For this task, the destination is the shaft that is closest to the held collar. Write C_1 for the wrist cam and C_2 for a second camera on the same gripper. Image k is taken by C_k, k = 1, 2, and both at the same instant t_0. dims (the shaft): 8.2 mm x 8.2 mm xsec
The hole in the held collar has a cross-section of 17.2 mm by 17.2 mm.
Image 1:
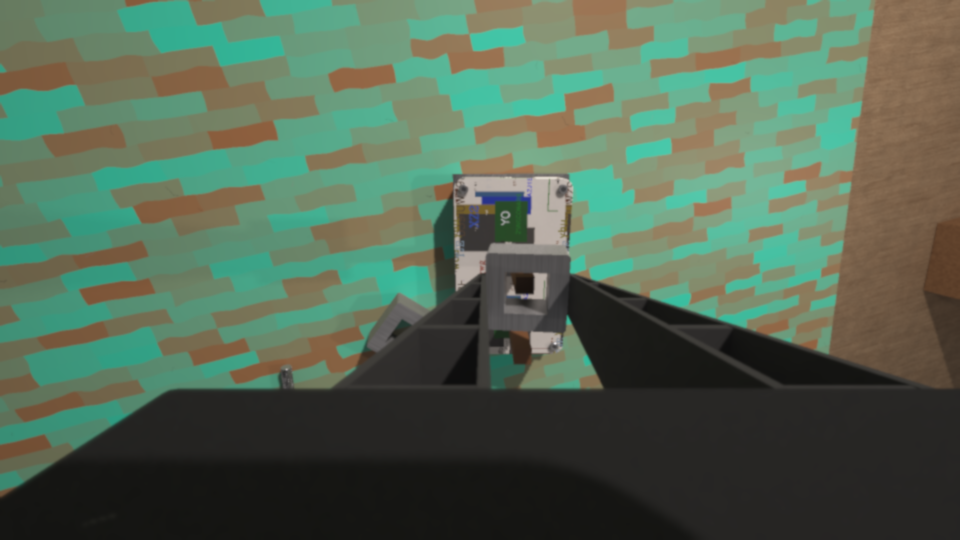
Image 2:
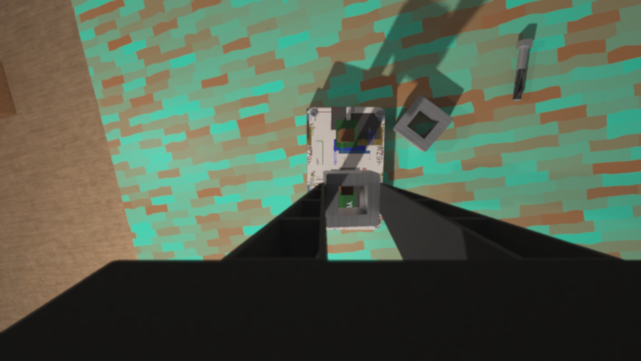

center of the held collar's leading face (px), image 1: (526, 279)
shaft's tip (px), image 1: (525, 285)
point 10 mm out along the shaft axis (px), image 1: (527, 293)
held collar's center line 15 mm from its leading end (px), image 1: (526, 292)
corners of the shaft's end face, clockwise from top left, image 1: (515, 276), (534, 276), (534, 294), (515, 294)
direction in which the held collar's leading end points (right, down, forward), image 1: [0.11, -0.28, 0.95]
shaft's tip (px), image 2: (347, 189)
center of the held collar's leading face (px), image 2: (347, 194)
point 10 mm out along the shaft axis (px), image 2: (348, 192)
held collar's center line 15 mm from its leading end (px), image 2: (352, 199)
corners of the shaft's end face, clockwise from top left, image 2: (341, 182), (353, 182), (353, 195), (341, 195)
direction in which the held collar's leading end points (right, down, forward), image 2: [-0.11, -0.13, 0.99]
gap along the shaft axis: 2.0 mm
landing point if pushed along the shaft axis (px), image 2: (346, 194)
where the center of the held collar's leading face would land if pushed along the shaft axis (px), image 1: (525, 278)
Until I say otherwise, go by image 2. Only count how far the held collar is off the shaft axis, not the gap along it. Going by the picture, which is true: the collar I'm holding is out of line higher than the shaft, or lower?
lower
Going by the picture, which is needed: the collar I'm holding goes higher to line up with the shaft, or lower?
higher
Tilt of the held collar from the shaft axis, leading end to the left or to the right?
left
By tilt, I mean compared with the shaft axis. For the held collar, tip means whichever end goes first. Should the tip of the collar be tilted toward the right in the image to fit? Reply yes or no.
yes
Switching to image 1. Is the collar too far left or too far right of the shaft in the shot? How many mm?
Right, 1.4 mm
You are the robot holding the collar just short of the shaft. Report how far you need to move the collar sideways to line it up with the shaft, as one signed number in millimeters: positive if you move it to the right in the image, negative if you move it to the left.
-1.4 mm
